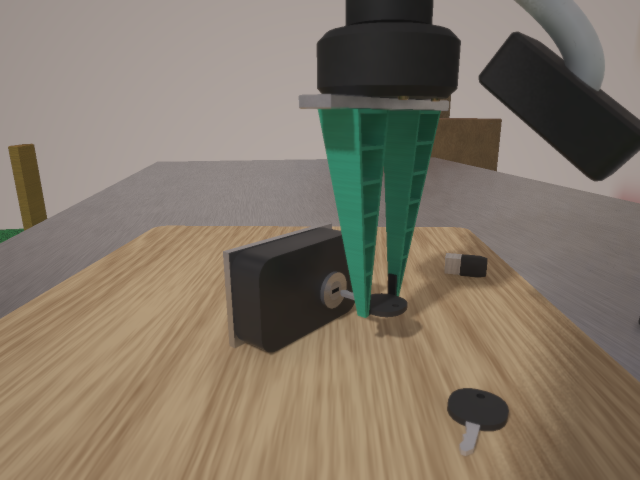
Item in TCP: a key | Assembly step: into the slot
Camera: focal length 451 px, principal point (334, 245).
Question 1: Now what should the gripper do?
It's lined up and straight, so slide it straight in.
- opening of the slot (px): (335, 290)
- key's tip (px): (341, 291)
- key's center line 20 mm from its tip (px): (366, 299)
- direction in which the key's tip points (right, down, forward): [-0.78, -0.18, 0.60]
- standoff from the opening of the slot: 4.6 mm
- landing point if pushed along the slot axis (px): (335, 290)
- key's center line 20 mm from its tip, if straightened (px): (366, 299)
